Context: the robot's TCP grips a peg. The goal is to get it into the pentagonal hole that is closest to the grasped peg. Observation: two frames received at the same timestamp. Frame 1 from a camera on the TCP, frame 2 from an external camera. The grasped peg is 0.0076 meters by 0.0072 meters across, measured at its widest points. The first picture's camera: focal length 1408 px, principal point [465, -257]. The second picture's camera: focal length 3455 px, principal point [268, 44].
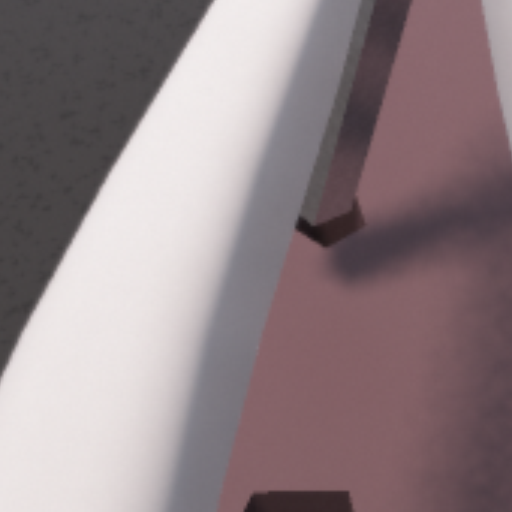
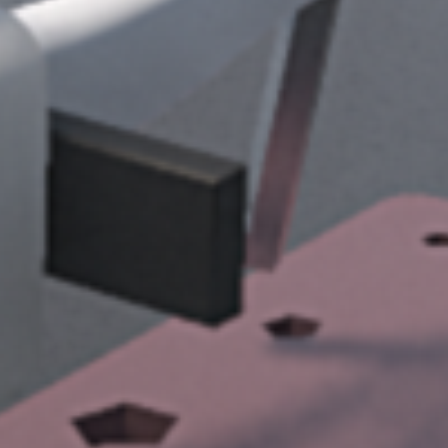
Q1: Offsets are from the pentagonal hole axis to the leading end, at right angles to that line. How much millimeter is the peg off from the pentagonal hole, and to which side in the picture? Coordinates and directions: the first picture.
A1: 1 mm to the left

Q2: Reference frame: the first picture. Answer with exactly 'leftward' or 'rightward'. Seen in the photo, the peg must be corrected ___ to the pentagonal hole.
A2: rightward

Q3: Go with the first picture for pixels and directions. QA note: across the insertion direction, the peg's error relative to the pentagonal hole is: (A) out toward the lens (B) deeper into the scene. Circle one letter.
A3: A

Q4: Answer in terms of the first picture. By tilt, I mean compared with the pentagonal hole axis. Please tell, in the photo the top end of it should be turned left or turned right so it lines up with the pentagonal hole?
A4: left

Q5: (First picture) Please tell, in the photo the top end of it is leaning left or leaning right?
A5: right
